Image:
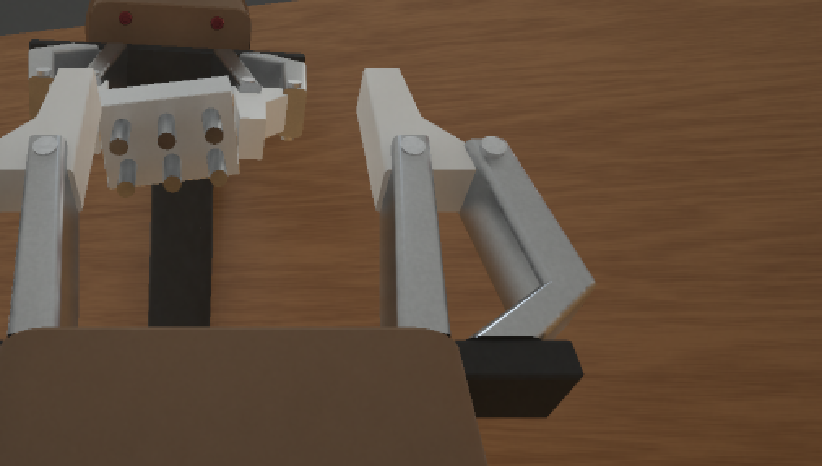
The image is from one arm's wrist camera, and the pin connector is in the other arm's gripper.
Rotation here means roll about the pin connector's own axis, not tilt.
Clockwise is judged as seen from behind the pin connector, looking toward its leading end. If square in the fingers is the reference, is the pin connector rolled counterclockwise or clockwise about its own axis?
Clockwise
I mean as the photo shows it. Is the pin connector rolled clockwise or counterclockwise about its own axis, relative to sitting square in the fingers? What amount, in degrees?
10 degrees counterclockwise
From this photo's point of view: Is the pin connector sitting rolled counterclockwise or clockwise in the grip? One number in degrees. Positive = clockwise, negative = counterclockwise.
-10
